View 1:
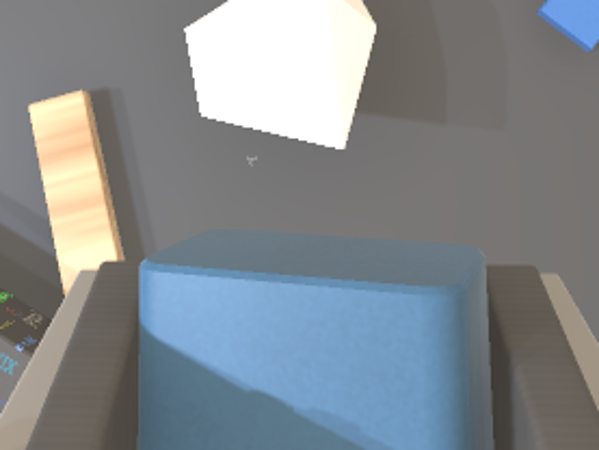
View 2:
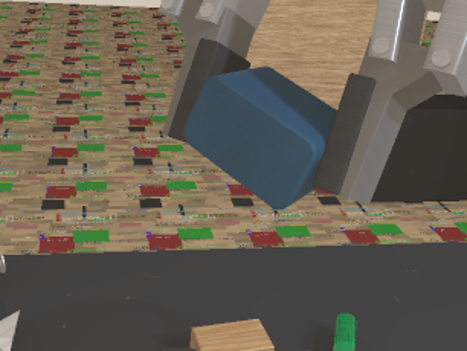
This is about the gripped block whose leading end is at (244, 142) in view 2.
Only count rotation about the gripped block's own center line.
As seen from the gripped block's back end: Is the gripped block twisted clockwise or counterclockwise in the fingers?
counterclockwise

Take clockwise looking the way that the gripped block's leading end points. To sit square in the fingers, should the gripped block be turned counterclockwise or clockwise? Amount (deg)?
clockwise, 18.1 deg

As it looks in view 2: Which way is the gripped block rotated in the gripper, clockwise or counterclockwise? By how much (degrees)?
clockwise, 18.1 deg
